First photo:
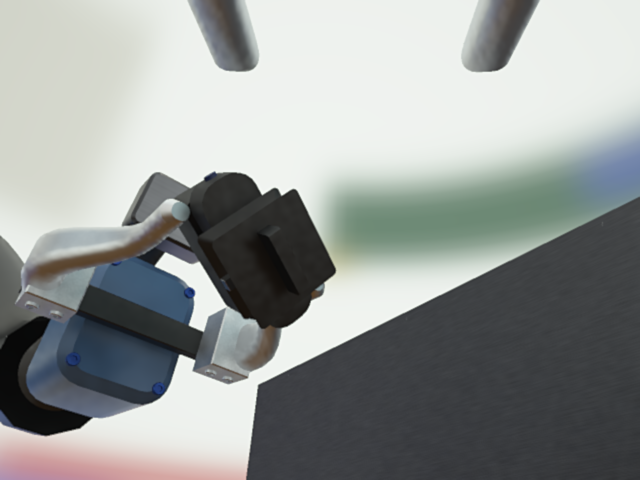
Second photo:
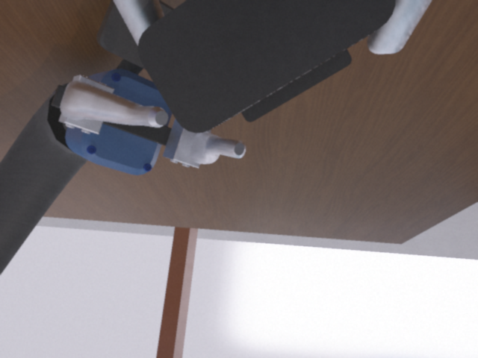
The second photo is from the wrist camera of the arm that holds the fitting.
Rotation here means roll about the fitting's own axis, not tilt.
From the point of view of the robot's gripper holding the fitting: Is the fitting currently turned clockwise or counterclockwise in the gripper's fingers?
Counterclockwise
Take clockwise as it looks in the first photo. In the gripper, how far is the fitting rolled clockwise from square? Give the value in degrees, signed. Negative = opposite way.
31.2
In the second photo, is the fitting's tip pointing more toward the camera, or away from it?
Away
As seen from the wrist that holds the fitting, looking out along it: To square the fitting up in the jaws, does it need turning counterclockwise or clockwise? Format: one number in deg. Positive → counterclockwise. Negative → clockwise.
-31.2
